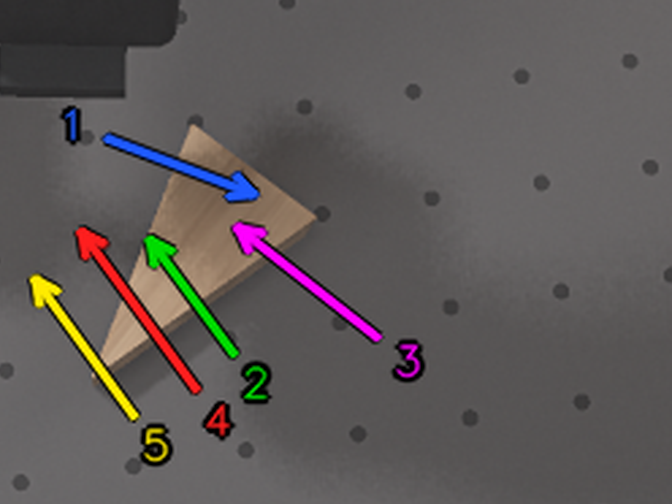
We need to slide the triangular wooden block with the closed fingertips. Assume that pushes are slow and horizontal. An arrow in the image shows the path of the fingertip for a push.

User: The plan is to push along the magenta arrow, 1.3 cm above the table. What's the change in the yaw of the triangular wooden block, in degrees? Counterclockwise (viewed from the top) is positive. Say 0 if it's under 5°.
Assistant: 28
